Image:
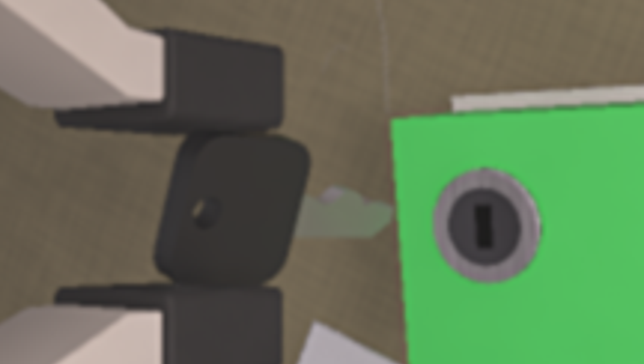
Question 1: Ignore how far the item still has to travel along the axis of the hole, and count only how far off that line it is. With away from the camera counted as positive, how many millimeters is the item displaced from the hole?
2.7 mm
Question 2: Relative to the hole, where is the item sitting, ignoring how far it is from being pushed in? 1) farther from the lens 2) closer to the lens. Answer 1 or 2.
1
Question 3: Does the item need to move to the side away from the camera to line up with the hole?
No
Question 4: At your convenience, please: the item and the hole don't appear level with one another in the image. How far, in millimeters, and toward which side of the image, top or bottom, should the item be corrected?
Toward the bottom, 6.5 mm
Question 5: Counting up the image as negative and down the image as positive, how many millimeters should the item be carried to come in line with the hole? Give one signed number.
+6.5 mm
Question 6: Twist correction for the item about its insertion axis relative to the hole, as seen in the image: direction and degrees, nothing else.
counterclockwise 20°
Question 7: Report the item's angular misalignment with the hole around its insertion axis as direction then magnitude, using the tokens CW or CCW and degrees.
CW 20
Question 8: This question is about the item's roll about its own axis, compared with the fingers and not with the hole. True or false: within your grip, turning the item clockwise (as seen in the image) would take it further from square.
True
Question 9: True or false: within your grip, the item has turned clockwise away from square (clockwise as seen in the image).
True
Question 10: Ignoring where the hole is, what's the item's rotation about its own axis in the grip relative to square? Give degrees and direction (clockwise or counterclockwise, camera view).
20° clockwise
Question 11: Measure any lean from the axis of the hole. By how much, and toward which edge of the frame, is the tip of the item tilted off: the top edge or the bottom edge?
11° toward the bottom edge
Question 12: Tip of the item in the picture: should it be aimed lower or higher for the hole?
higher
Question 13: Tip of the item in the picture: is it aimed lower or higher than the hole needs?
lower
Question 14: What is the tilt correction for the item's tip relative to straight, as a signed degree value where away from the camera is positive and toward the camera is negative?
+11°
